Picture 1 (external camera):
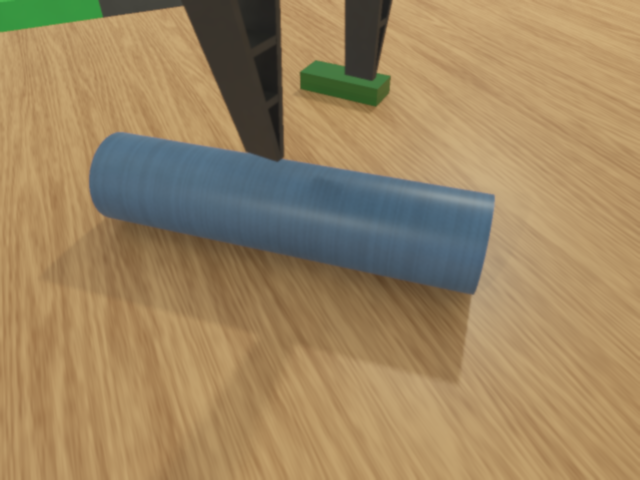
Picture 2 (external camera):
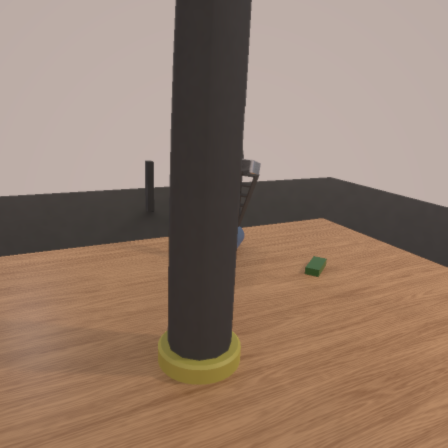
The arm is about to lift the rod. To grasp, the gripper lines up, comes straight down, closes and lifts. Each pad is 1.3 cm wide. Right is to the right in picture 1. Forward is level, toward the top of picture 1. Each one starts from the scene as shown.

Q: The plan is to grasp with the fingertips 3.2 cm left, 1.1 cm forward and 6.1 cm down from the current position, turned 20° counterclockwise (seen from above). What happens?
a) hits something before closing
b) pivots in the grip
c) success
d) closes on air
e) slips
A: c

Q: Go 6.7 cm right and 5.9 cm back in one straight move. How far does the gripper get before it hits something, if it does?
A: All the way

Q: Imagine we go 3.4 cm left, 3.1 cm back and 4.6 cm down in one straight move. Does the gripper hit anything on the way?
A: Yes

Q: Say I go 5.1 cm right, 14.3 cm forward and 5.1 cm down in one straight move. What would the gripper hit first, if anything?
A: Nothing
